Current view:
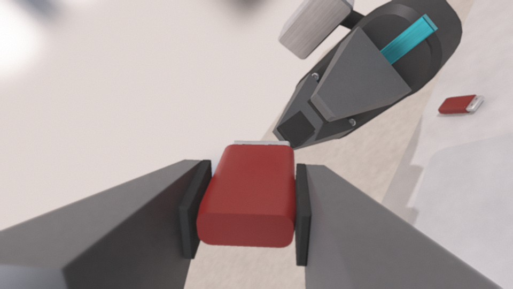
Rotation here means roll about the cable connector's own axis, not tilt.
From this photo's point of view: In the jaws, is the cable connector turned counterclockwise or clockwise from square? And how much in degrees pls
2° counterclockwise
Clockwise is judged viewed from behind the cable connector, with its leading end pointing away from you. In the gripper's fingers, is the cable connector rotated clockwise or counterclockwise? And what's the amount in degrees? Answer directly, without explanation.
2° counterclockwise
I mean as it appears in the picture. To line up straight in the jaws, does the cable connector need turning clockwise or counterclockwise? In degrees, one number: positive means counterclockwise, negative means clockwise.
-2
